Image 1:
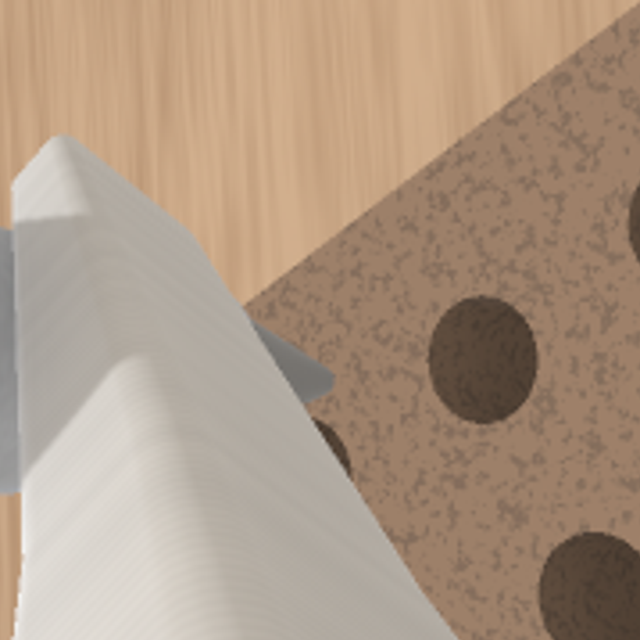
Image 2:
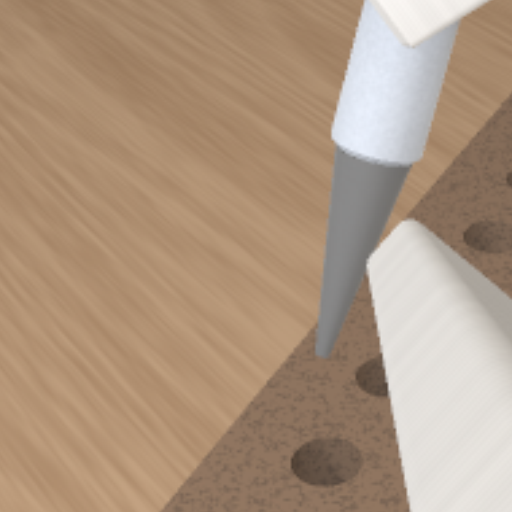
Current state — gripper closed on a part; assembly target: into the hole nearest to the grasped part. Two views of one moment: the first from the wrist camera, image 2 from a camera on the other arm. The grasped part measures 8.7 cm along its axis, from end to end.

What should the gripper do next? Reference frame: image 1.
Swing the part's back end 21° away from the camera, pivoting on its tip. Move the part 2.0 mm up in the image. Then guide it straight in.
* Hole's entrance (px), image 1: (481,359)
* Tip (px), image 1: (321,380)
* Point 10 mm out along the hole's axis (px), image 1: (420,358)
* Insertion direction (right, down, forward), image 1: [0.69, 0.06, 0.72]
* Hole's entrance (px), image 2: (326,461)
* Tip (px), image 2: (322,354)
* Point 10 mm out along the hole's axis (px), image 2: (322,416)
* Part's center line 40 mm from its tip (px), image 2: (386,107)
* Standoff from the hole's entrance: 24.0 mm
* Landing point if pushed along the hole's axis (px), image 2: (332,468)
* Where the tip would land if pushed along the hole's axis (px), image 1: (480,381)

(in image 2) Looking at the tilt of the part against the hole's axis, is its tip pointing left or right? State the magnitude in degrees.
Left, 17°

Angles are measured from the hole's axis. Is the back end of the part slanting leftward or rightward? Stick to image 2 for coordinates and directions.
It slants rightward.
